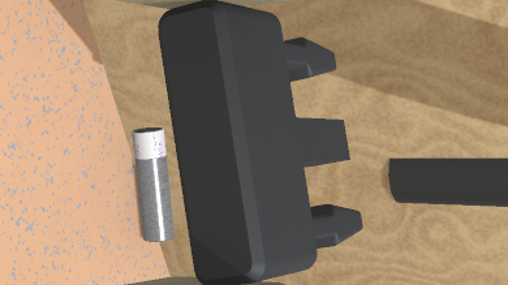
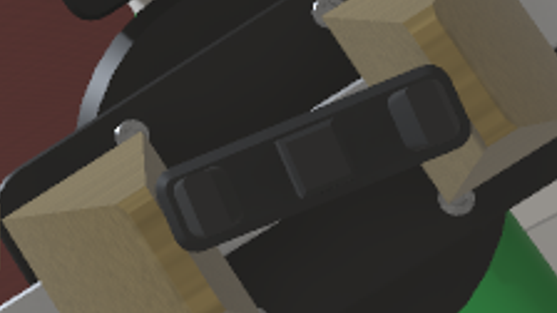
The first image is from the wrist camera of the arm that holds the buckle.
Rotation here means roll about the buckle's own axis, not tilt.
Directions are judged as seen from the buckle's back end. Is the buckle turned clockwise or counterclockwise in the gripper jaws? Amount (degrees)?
Counterclockwise, 10°
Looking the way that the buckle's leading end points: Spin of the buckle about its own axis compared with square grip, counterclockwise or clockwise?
Counterclockwise
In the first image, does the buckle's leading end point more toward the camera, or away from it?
Away
